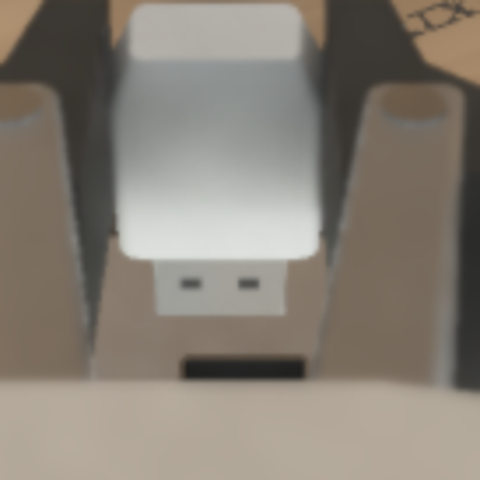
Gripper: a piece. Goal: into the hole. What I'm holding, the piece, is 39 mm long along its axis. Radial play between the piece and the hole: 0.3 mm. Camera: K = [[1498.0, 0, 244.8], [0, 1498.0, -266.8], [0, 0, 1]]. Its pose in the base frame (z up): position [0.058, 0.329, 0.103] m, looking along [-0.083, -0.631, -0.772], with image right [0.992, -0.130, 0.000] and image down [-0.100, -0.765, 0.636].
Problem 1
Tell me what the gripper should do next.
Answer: Move the piece 2.2 mm right and 1.0 mm away from the camera. Then slide it straight in.
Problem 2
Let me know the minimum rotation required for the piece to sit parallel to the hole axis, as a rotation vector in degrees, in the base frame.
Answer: [0, 0, 0]
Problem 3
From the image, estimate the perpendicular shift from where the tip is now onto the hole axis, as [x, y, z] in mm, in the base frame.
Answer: [2.2, -0.3, -1.0]
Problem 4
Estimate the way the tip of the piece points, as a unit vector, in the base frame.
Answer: [-0.13, -0.99, 0.00]
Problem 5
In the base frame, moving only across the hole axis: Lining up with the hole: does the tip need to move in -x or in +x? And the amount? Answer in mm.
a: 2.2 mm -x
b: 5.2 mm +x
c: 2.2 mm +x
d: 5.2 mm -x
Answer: c
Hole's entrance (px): [244, 382]
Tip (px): [221, 294]
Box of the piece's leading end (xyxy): [156, 273, 284, 317]
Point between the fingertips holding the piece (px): [217, 94]
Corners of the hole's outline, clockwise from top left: [184, 359], [304, 359], [306, 407], [182, 407]
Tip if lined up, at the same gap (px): [244, 285]
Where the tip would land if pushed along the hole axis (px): [223, 392]
